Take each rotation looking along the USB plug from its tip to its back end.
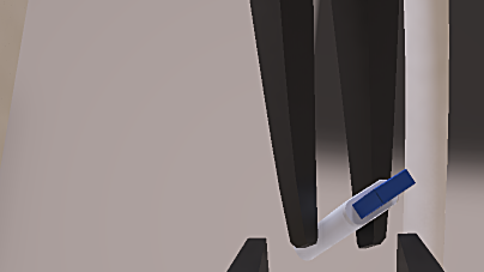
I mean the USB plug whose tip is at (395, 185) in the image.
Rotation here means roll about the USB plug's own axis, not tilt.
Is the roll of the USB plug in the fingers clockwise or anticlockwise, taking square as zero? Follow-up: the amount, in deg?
30 degrees anticlockwise
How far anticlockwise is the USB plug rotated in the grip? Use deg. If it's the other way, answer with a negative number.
+30
